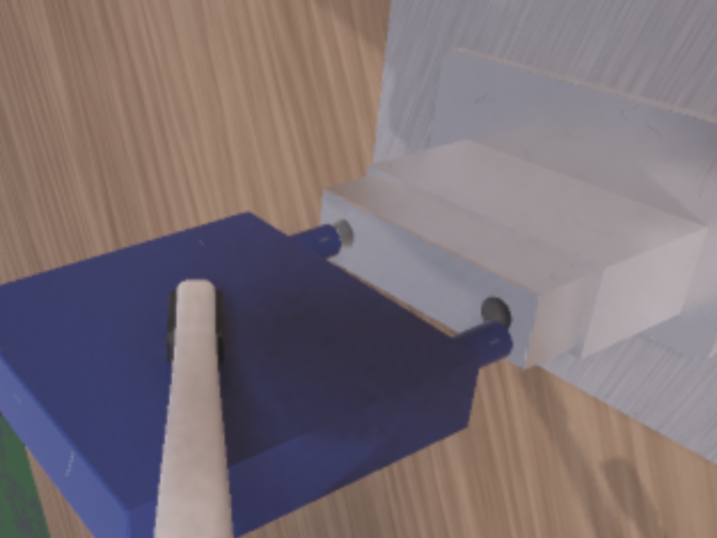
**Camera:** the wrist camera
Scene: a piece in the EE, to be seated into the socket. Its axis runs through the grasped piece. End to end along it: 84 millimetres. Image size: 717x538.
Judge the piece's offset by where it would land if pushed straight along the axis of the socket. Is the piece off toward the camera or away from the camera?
toward the camera

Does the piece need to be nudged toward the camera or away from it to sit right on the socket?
Away from it

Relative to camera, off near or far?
Near

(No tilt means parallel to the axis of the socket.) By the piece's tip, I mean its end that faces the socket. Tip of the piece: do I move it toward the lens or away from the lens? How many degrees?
Away from the lens, 2°

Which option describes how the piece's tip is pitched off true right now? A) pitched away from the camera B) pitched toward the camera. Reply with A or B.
B
